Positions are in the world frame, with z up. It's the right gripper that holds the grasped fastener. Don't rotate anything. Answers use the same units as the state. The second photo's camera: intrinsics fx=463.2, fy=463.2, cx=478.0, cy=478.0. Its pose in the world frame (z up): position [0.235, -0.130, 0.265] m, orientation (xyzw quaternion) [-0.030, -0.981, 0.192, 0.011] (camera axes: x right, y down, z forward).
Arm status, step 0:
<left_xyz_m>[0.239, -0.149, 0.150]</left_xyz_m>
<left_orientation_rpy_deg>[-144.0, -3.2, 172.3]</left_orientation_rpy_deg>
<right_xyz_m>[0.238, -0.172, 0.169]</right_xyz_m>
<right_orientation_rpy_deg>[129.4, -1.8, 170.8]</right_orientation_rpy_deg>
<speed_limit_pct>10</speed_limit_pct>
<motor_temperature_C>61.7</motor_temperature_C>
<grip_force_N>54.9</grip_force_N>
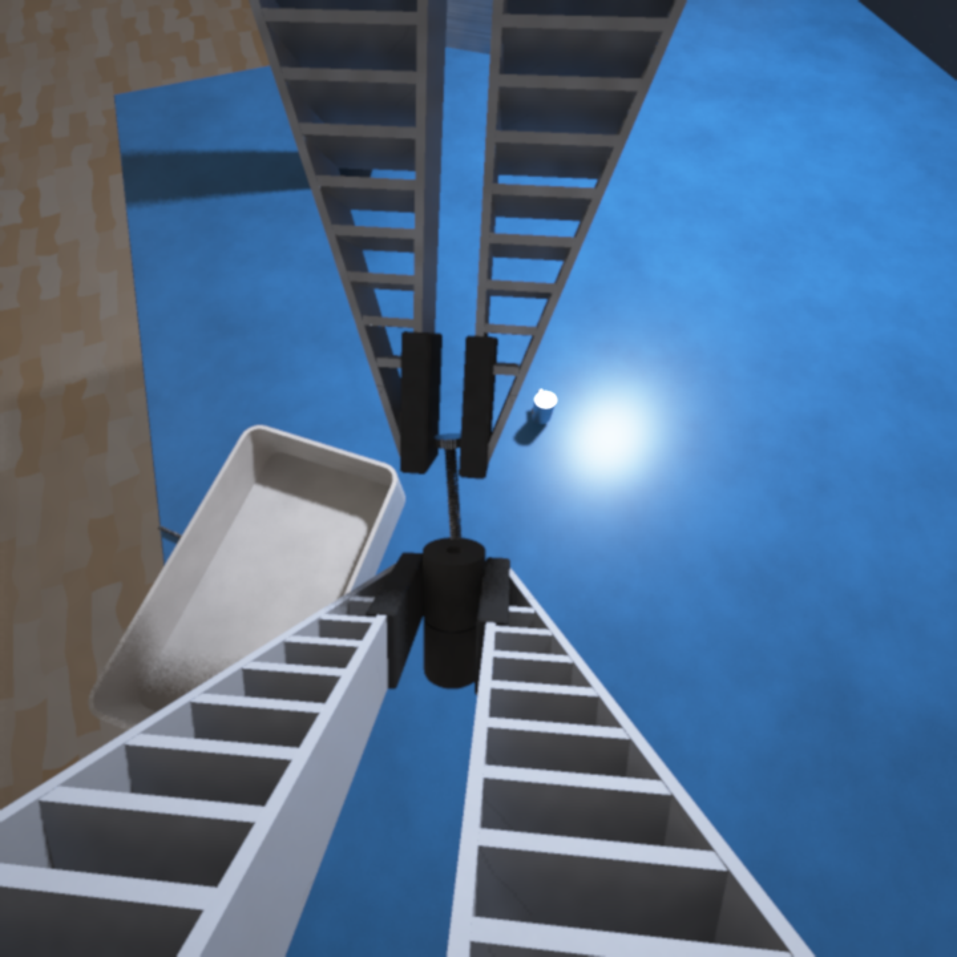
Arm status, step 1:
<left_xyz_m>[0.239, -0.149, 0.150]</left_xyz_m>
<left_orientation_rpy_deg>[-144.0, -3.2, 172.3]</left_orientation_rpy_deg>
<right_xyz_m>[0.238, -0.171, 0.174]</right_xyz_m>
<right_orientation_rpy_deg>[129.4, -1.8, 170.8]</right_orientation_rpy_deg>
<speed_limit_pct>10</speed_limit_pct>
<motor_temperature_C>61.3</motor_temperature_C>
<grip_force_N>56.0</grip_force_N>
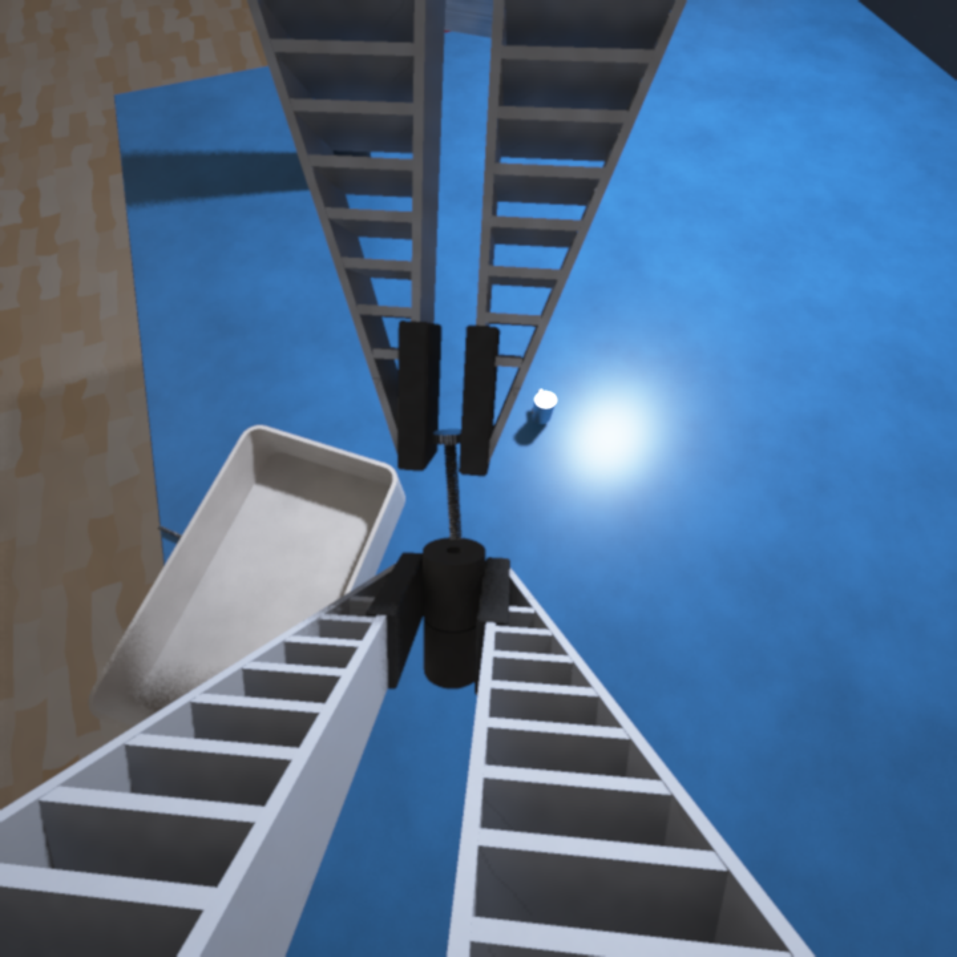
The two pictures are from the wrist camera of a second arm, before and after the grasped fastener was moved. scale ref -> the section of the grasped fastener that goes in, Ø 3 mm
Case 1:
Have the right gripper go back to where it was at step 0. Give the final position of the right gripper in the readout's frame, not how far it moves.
[0.238, -0.172, 0.169]
